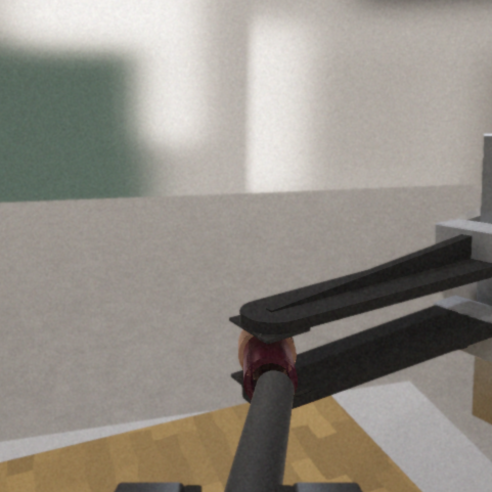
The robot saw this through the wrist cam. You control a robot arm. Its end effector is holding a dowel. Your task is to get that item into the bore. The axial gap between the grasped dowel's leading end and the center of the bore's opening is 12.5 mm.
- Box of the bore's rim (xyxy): [250, 363, 290, 400]
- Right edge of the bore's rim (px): [290, 379]
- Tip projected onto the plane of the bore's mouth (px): [271, 364]
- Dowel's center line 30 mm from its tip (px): [259, 464]
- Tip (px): [274, 389]
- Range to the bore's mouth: 13.8 cm
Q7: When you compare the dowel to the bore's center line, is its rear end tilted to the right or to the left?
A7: Left
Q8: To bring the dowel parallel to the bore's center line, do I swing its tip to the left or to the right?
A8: Left
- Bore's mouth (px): [270, 382]
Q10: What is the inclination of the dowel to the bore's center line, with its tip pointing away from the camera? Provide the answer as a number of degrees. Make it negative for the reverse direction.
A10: 5.2
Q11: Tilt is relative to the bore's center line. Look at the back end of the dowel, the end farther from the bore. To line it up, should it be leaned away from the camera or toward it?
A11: Away
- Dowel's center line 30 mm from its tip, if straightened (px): [286, 477]
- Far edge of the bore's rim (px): [273, 400]
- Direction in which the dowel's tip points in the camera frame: [0.17, -0.07, 0.98]
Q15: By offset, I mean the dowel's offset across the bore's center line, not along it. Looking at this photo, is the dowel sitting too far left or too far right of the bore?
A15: It's sitting too far right.
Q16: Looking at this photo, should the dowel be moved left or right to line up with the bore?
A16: It should be moved left.
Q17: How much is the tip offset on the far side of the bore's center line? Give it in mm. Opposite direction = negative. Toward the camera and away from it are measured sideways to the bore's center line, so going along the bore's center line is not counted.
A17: -5
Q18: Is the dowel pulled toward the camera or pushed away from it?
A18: pulled
